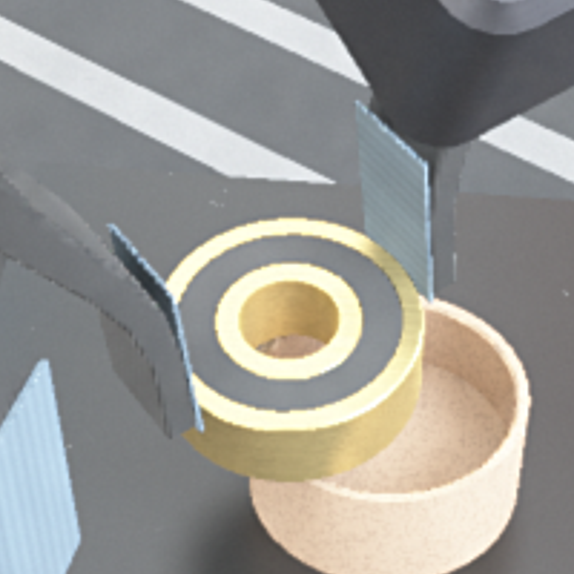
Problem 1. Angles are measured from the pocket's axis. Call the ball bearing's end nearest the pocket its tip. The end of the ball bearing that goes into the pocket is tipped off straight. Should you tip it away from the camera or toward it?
toward
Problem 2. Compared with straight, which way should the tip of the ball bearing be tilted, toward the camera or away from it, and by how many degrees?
Toward the camera, 6.4°
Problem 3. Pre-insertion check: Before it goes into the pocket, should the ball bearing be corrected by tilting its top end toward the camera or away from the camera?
Its top end should be tilted 6.4° away from the camera.
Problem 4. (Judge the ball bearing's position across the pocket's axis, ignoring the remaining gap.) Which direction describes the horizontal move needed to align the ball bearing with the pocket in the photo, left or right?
Right
